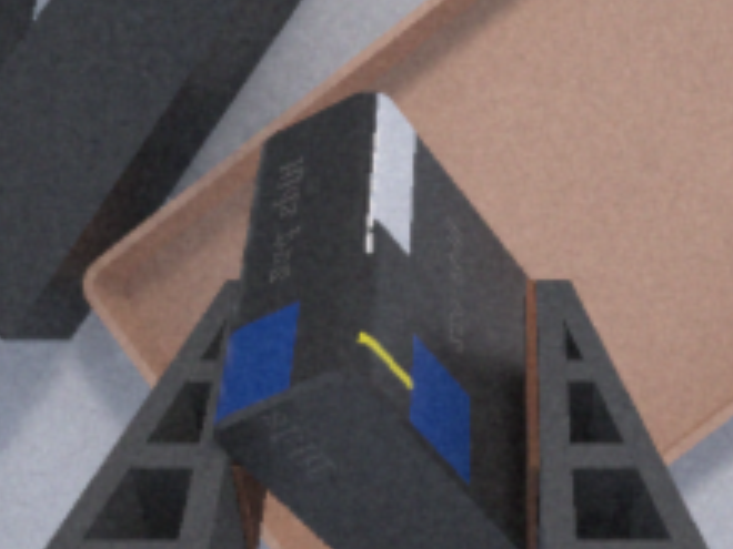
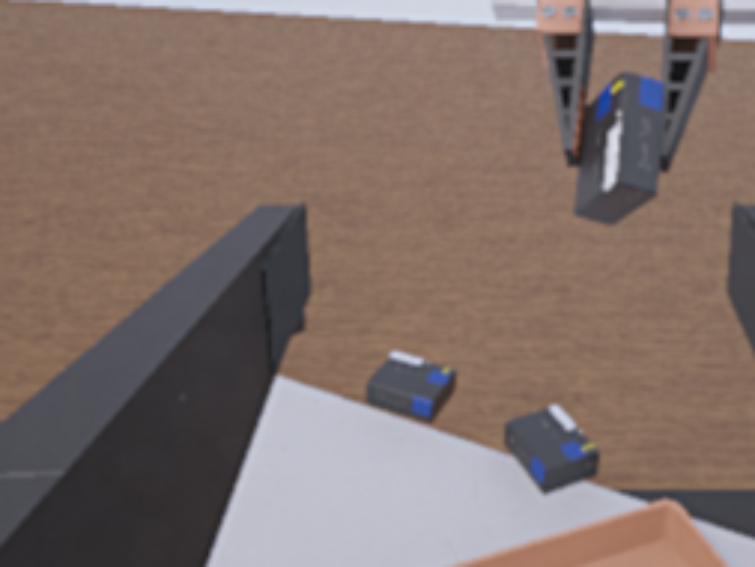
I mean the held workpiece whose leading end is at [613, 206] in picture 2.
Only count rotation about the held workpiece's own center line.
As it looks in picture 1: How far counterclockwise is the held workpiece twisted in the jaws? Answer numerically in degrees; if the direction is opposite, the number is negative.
30

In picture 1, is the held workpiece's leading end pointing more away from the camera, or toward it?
Away
